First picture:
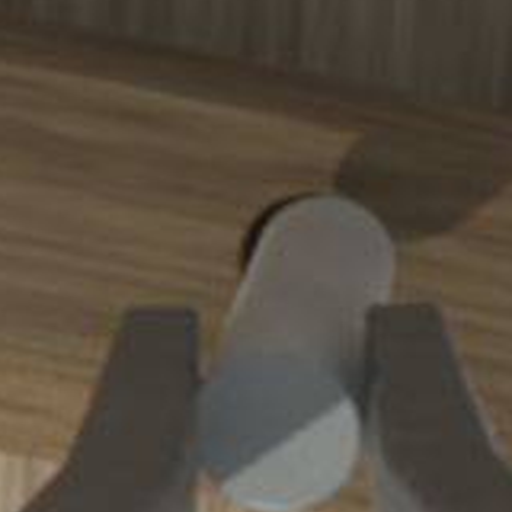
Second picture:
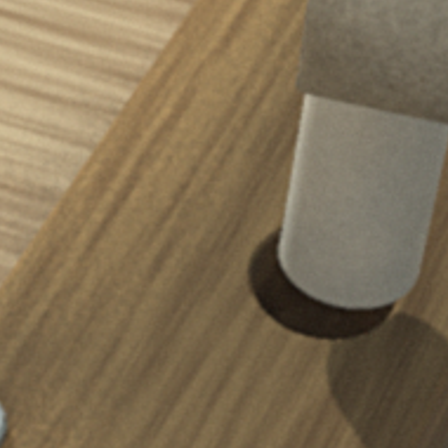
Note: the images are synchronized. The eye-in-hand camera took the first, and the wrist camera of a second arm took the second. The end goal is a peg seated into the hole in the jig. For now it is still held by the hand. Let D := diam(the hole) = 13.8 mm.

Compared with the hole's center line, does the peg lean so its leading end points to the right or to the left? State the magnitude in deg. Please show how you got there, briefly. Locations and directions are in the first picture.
Leading end at [326, 261]
30 mm back along its center line: [286, 390]
If it were straight, that would be at [326, 392]
The difference has a component of 39.6 px to the left
At about 12.6 px/mm, that's 39.6 / 12.6 = 3.1 mm
Its back end leans asin(3.1 / 30) = 6° that way, so its leading end points to the right
So: right, 6°
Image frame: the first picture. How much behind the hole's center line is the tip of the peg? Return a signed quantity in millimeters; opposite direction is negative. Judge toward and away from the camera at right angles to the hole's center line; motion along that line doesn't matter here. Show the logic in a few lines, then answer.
The first picture: leading end at [326, 261], hole at [312, 261]
The second picture: leading end at [349, 257], hole at [325, 279]
Let g be the gap along the axis, d the offset away from the first picture's camera, and s the offset to the right in the first picture
s ≈ 1.3 mm
In the first picture it looks 0.0 mm out along the axis: 0.34 g + 0.94 d - 0.01 s = 0.0
In the second picture it looks 2.3 mm out along the axis: 0.65 g + 0.05 d - 0.75 s = 2.3
Solving: g = 5.2 mm, d = -1.9 mm
So: -1.9
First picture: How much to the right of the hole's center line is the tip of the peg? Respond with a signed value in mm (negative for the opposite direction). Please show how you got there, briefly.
Leading end at [326, 261], hole at [312, 261]
Gap along the axis ≈ 5.2 mm
Pushed straight in, it lands at [326, 243]
Its miss has a component of 13.6 px to the right
Scale that way ≈ 10.29 px/mm
Offset = 13.6 / 10.29 = 1.3 mm
So: 1.3
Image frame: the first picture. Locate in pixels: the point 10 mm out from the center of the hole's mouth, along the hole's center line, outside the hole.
[311, 299]
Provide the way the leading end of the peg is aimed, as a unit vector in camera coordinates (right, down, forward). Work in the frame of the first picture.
[0.12, -0.20, 0.97]
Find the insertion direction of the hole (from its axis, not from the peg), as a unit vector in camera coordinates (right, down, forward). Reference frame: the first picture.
[0.02, -0.21, 0.98]
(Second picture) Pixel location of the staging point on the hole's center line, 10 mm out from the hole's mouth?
[337, 207]
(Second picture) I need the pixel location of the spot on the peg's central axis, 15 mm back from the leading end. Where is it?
[373, 133]
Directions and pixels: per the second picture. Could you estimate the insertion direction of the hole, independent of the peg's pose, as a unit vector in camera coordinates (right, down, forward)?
[-0.10, 0.71, 0.69]
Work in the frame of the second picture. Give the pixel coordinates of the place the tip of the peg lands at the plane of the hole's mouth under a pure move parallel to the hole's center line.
[342, 294]
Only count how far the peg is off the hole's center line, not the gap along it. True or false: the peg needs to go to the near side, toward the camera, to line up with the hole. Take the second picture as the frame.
False
